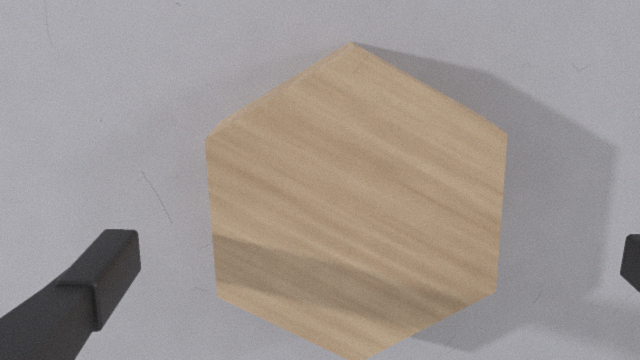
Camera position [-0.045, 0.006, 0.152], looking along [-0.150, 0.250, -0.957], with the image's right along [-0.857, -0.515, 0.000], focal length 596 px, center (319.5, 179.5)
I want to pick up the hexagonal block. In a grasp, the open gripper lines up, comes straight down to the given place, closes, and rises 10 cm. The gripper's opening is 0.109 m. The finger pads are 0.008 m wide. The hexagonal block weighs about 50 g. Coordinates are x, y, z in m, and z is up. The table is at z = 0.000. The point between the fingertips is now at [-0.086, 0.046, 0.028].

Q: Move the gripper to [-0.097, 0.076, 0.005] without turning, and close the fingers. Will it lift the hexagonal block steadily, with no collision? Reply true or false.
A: false
